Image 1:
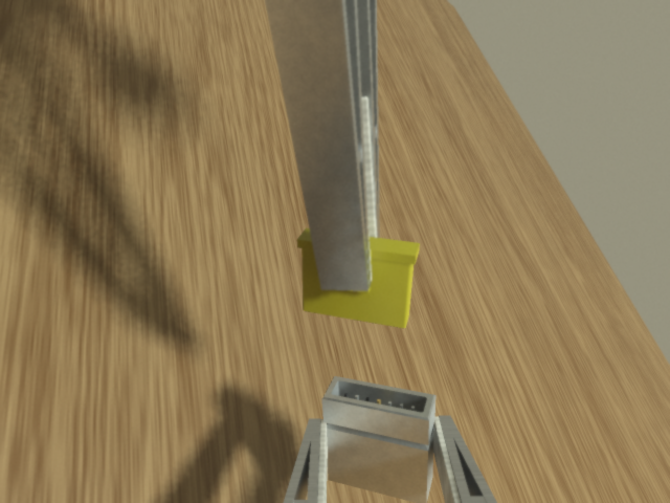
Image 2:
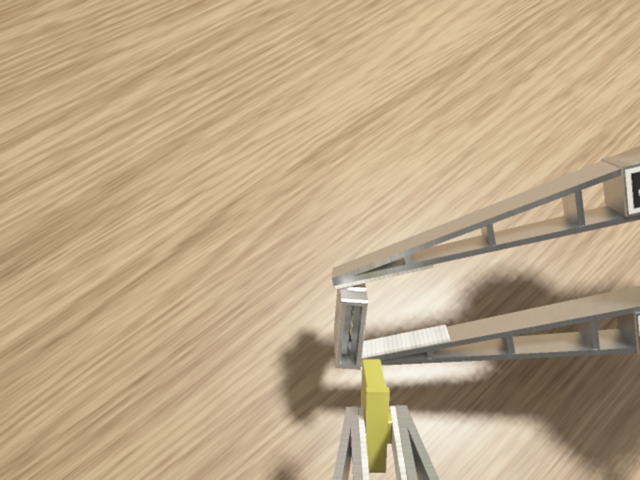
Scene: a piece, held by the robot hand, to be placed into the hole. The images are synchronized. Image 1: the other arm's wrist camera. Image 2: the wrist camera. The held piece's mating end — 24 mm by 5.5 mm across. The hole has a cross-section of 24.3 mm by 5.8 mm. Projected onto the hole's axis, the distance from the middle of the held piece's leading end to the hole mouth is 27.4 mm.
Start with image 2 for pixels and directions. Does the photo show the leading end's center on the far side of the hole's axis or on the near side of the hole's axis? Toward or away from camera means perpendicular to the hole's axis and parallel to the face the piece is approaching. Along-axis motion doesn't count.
Far side
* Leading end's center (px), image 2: [370, 394]
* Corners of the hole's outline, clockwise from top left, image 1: [337, 380], [427, 397], [423, 412], [330, 394]
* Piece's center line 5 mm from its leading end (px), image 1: [356, 295]
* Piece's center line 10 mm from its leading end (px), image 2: [373, 414]
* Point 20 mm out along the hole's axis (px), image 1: [377, 331]
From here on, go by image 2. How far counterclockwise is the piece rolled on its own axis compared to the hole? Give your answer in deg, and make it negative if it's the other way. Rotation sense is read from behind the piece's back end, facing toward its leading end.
4
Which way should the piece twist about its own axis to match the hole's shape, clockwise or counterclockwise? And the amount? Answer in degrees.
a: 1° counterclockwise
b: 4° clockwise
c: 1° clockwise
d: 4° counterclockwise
b
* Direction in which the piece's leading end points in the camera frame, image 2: [0.00, -0.27, 0.96]
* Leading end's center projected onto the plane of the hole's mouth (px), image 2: [363, 346]
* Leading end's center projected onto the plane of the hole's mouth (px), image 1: [359, 405]
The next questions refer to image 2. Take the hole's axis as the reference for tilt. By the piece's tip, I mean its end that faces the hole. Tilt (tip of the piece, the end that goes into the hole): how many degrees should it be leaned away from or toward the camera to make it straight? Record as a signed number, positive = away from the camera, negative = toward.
-4°
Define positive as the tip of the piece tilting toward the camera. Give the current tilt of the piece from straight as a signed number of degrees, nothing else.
-4
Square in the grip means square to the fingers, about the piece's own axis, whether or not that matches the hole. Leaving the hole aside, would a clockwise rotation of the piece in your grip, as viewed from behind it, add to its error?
Yes
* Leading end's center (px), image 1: [355, 313]
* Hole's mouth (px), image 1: [378, 395]
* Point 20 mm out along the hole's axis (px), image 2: [354, 368]
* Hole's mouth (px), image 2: [351, 336]
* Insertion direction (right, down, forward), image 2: [0.01, -0.34, 0.94]
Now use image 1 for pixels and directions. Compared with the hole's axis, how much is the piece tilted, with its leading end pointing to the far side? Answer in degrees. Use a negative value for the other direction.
2
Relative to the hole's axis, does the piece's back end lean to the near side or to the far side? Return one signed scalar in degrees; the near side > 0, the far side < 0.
2
